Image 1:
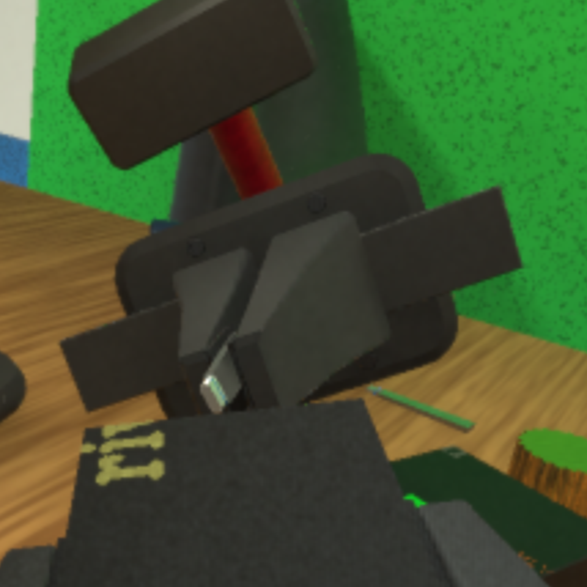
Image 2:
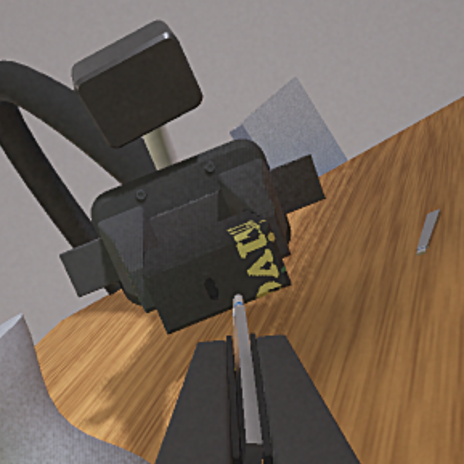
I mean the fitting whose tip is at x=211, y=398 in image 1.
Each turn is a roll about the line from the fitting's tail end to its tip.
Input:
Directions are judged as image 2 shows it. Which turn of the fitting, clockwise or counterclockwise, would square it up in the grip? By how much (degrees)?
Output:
counterclockwise, 9°
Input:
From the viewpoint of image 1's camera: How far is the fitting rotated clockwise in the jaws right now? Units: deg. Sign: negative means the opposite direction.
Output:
-9
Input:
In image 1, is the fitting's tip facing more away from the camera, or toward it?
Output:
toward
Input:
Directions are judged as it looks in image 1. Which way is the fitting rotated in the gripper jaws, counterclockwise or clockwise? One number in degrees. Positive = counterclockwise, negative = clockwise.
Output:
9
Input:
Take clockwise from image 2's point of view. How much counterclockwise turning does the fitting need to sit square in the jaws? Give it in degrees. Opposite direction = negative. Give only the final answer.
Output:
9
